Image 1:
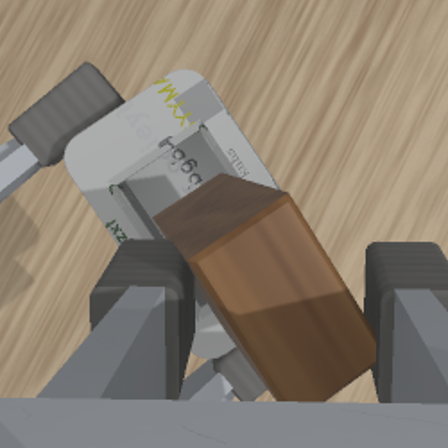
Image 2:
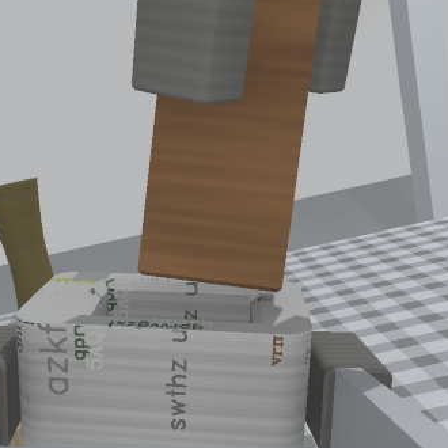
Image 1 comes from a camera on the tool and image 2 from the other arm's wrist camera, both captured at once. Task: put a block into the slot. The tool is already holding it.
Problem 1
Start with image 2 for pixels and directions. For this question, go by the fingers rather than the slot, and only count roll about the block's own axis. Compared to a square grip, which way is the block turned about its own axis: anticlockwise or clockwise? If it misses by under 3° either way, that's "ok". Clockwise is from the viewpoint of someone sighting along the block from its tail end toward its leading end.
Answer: anticlockwise
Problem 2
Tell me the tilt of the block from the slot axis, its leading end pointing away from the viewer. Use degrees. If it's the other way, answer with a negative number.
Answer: -9
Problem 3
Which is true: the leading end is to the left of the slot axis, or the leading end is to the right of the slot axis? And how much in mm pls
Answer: right, 5.7 mm
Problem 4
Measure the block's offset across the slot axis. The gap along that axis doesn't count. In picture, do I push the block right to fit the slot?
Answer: No
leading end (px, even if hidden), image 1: (222, 250)
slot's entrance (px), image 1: (199, 220)
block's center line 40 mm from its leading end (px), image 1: (281, 300)
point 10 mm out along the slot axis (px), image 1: (196, 228)
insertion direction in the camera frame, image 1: [-0.03, -0.02, 1.00]
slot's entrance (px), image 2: (173, 298)
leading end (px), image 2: (210, 279)
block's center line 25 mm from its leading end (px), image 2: (230, 117)
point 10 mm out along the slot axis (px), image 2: (174, 236)
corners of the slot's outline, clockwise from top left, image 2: (108, 281), (251, 287), (252, 319), (86, 311)
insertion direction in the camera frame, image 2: [-0.01, 0.97, 0.26]
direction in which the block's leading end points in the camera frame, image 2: [-0.11, 0.99, 0.10]
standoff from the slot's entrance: 3.3 mm
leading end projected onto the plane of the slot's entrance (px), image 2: (210, 299)
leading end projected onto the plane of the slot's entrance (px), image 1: (222, 247)
